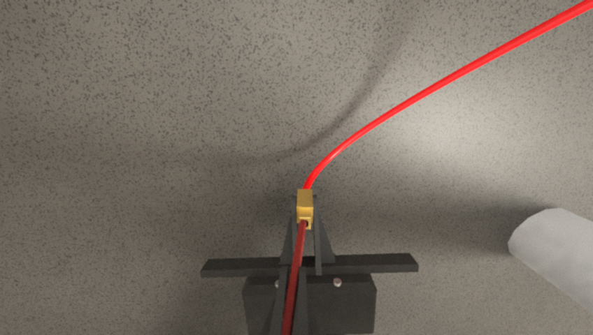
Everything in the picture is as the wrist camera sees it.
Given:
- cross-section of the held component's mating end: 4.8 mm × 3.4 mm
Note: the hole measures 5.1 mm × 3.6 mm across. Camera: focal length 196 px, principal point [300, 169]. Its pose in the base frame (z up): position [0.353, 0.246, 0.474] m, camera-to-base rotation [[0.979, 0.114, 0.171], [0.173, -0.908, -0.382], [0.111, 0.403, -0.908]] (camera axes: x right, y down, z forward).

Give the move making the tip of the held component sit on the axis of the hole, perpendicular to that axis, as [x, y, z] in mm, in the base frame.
[1.0, -0.5, 0.1]
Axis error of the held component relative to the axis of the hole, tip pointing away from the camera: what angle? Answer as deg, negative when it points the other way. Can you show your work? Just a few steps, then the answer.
Tip at [303, 223]
30 mm back along its center line: [295, 274]
If it were straight, that would be at [302, 274]
The difference has a component of 0.2 px towards the camera
At about 1.89 px/mm, that's 0.2 / 1.89 = 0.1 mm
Its back end leans asin(0.1 / 30) = 0° that way
So: 0
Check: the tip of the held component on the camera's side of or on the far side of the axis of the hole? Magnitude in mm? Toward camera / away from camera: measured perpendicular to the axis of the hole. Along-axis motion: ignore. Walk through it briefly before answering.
Tip at [303, 223], hole at [304, 223]
Gap along the axis ≈ 0.3 mm
Pushed straight in, it lands at [303, 222]
Its miss has a component of 1.1 px towards the camera
Scale that way ≈ 1.57 px/mm
Offset = 1.1 / 1.57 = 0.7 mm
So: 0.7 mm to the camera's side
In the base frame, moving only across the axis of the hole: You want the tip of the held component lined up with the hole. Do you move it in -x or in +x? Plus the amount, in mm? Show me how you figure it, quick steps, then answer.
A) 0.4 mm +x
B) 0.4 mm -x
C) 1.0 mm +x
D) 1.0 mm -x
Move right ≈ 0.9 mm, along [0.98, 0.18, 0.13]
Move away from the camera ≈ 0.7 mm, along [0.18, -0.98, 0.01]
x: 0.9 × 0.98 + 0.7 × 0.18 = 1.0 mm
So: C
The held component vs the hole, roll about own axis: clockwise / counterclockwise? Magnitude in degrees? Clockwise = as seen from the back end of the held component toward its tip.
Can't tell exactly from this view: probably between 16° clockwise and 16° counterclockwise. I'd look again from closer, or from another side.
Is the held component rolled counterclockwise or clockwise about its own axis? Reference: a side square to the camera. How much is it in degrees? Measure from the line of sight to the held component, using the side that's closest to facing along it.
Hard to tell from this view: somewhere between 1° counterclockwise and 32° counterclockwise. I'd look again from closer, or from another side.
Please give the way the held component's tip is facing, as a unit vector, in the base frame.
[0.22, 0.02, -0.98]
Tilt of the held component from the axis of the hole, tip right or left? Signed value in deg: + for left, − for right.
-5
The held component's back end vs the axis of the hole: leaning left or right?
left
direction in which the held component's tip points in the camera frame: [0.11, -0.39, 0.91]
